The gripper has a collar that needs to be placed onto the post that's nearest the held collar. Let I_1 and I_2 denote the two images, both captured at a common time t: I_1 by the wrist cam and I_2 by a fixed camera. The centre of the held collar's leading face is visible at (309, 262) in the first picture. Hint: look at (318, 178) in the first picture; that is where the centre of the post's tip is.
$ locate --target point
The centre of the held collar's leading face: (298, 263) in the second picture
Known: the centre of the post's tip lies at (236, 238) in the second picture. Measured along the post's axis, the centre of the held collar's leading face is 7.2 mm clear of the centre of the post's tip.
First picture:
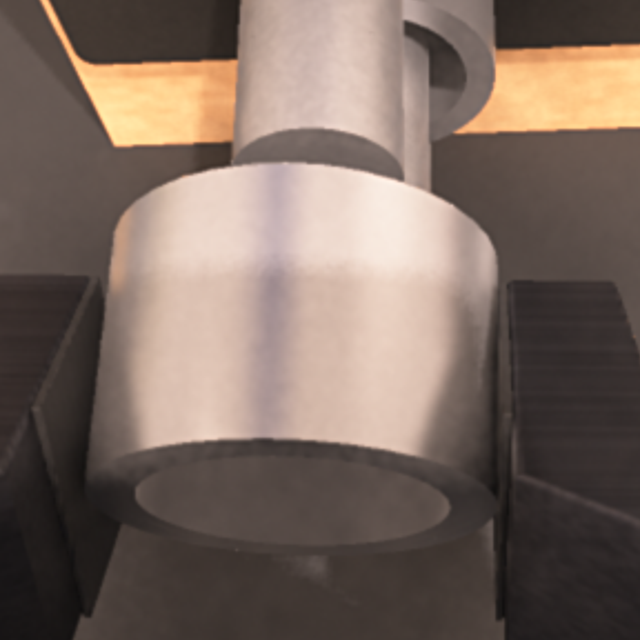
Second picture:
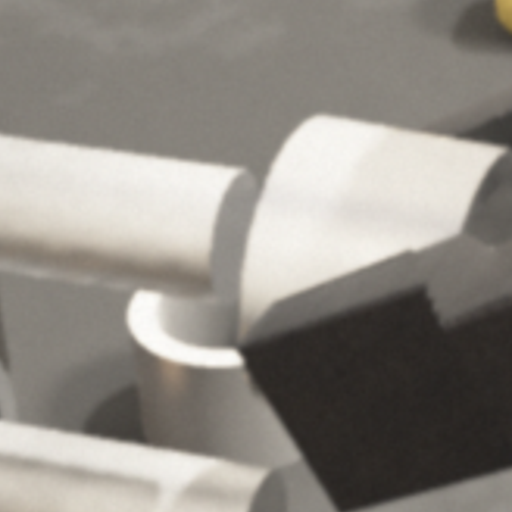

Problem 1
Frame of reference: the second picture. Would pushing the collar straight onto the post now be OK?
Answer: Not yet. Swing the collar's rear end 2° up in the image, pivoting on its leading end. Then slide it straight on.

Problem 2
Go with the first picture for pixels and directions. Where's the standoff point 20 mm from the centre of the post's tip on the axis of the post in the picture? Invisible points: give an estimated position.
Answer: (312, 397)

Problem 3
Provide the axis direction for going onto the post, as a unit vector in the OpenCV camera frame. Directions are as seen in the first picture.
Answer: [-0.02, -0.93, 0.37]

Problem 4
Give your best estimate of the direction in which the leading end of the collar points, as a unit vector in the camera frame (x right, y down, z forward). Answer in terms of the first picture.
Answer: [0.01, -0.94, 0.35]

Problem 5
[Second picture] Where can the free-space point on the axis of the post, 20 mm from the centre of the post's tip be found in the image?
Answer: (415, 265)

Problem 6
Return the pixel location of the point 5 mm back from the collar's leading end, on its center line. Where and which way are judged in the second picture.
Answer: (342, 272)

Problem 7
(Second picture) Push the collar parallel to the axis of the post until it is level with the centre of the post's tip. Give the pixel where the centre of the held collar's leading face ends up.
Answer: (234, 254)

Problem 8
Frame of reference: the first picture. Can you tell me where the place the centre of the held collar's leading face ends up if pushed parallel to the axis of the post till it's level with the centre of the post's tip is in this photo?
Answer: (311, 187)

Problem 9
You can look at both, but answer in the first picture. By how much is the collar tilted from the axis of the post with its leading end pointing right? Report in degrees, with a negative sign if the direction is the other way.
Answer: 1
